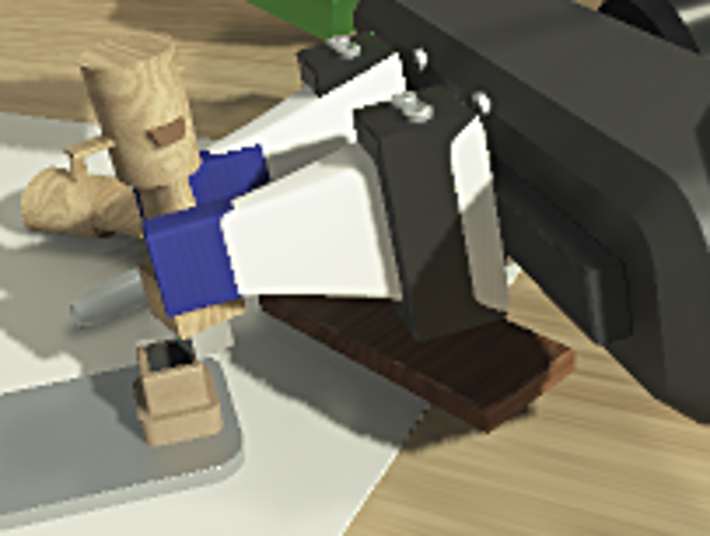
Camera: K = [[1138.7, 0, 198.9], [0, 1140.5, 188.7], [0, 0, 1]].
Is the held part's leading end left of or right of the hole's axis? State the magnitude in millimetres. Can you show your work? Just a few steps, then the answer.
Tip at (207, 345), hole at (168, 356)
Gap along the axis ≈ 0.8 mm
Pushed straight in, it lands at (207, 349)
Its miss has a component of 39.9 px right
Scale that way ≈ 5.0 px/mm
Offset = 39.9 / 5.0 = 8.0 mm
Answer: right, 8.0 mm

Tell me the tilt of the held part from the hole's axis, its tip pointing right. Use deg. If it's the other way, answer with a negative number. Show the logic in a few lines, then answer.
Tip at (207, 345)
50 mm back along its center line: (143, 114)
If it were straight, that would be at (167, 117)
The difference has a component of 22.8 px left
At about 5.48 px/mm, that's 22.8 / 5.48 = 4.2 mm
Its rear end leans asin(4.2 / 50) = 5° that way, so its tip points right
Answer: 5

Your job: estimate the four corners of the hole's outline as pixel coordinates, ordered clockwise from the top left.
(145, 349), (186, 340), (192, 363), (149, 372)

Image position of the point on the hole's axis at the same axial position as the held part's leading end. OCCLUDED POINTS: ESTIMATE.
(167, 353)

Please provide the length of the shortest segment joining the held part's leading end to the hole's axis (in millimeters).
8.0 mm
